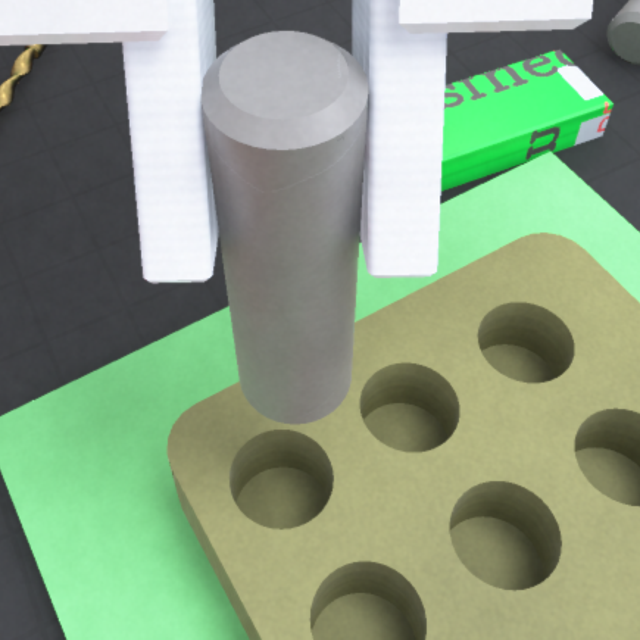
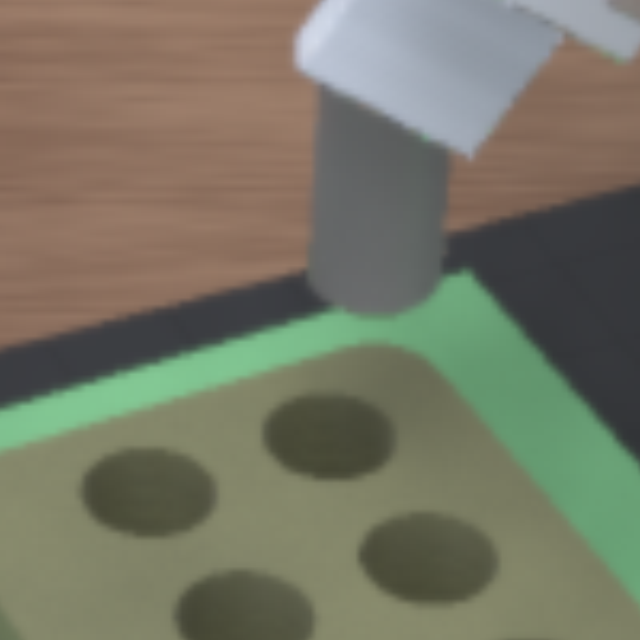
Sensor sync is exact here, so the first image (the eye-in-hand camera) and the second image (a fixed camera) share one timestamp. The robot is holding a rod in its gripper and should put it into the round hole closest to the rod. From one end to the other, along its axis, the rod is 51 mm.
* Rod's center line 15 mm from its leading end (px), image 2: [381, 166]
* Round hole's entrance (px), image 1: [281, 477]
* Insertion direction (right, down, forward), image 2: [-0.01, 0.65, 0.76]
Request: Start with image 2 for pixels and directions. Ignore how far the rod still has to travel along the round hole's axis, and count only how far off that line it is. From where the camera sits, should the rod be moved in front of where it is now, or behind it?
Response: behind
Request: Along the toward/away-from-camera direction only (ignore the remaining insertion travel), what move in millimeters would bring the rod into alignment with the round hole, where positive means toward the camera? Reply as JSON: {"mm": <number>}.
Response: {"mm": -2}
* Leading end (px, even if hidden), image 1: [295, 378]
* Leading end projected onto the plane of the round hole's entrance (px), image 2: [357, 451]
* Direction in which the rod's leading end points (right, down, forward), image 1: [0.04, 0.64, 0.77]
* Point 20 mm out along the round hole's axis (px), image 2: [342, 288]
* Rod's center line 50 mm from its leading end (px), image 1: [284, 86]
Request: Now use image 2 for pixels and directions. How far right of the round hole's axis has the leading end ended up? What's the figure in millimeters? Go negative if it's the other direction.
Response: 3
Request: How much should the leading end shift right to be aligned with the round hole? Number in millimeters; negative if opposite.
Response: -3
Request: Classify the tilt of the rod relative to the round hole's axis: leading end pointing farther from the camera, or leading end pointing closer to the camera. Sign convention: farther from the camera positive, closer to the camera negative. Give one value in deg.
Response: -1
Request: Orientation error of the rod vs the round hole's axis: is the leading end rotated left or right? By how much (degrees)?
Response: Right, 1°
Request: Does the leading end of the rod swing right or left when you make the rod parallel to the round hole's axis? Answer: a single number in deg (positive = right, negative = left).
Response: -1
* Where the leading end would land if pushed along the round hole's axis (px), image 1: [296, 456]
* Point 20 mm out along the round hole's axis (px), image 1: [277, 409]
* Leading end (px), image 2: [373, 286]
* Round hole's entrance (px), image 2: [329, 436]
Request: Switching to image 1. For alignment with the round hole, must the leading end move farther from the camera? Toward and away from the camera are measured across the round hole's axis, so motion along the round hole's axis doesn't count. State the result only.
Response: No
